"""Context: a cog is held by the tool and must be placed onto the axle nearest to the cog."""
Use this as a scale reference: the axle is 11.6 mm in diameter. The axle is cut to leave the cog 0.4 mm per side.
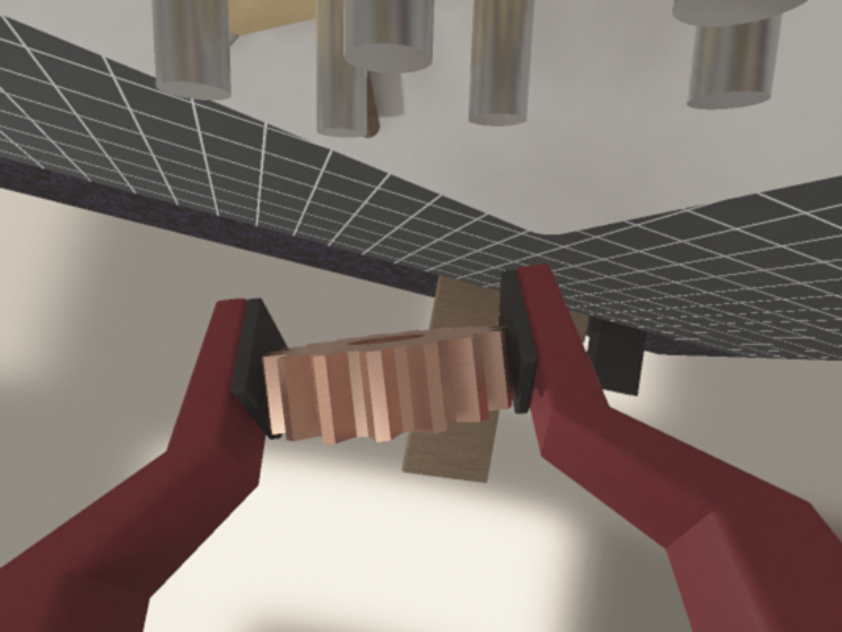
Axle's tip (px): [388, 59]
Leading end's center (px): [386, 339]
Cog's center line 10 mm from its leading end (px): [394, 404]
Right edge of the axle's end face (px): [432, 62]
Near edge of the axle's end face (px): [388, 43]
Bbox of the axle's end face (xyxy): [343, 43, 432, 73]
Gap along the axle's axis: 38 mm
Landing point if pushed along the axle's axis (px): [392, 68]
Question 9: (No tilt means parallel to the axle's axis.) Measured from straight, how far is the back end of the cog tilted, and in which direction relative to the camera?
9°, toward the camera
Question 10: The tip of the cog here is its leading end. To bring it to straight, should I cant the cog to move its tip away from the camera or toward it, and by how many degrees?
Tip toward the camera, 9°
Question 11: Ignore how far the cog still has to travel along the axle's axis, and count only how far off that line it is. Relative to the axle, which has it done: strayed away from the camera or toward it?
away
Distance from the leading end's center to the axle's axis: 4 mm
